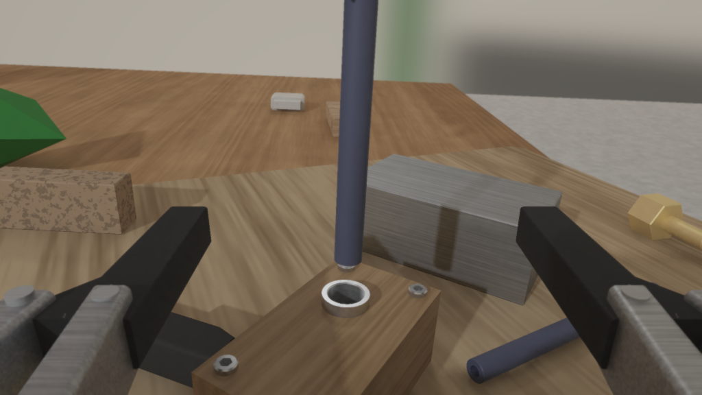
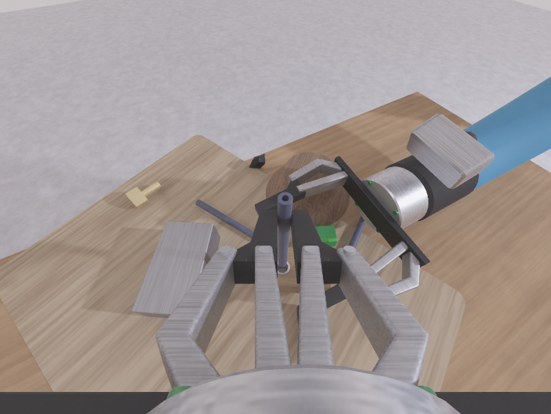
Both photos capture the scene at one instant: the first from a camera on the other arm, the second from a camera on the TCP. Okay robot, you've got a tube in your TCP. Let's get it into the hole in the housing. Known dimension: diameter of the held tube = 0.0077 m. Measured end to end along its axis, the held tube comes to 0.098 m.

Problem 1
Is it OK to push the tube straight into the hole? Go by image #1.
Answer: Yes. It's lined up and straight, so push it straight in.
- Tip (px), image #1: (348, 259)
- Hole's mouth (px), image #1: (345, 292)
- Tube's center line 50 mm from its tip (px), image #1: (357, 74)
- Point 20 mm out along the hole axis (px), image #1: (349, 230)
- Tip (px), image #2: (282, 262)
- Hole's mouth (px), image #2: (282, 266)
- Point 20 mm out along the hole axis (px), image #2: (282, 259)
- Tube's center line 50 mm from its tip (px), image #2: (283, 238)
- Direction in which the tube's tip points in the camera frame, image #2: [0.00, 0.54, 0.84]
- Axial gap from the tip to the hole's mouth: 11.0 mm
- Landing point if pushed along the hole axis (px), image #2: (282, 266)
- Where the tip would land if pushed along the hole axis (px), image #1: (346, 292)
